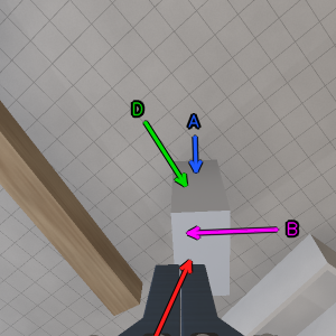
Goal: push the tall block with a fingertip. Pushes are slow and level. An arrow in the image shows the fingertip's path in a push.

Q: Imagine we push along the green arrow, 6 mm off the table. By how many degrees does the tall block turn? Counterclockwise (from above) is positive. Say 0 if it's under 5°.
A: 0
